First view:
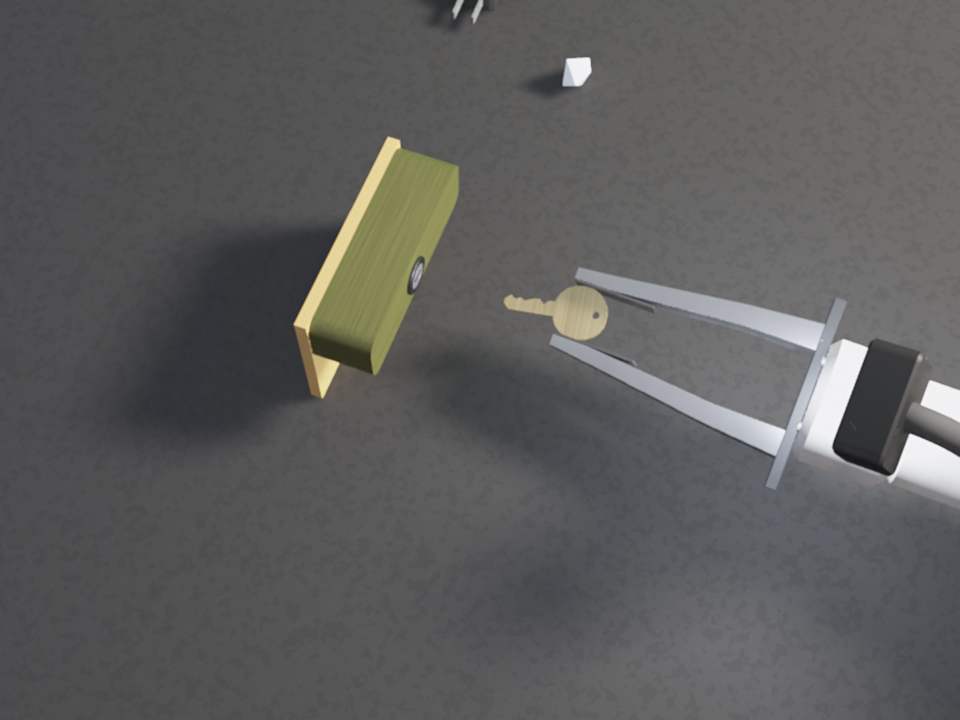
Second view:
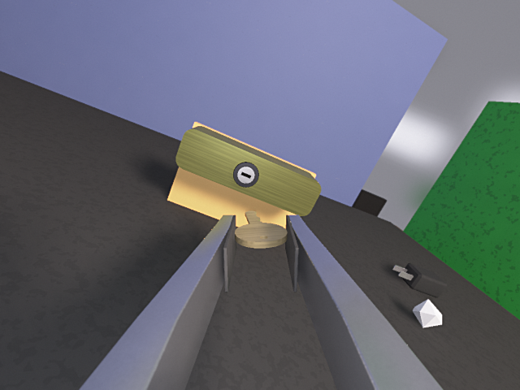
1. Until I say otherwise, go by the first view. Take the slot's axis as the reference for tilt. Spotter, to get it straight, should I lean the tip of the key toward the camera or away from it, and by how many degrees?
Toward the camera, 4°
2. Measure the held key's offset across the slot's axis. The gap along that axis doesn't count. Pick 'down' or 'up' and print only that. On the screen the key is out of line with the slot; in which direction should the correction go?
down
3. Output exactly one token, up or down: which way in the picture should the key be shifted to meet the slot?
down
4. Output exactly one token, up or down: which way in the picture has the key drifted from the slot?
up
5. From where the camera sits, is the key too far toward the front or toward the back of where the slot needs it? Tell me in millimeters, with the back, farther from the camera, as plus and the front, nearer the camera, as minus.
+14.8 mm
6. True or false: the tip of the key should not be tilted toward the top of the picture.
False
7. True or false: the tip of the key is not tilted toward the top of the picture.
True
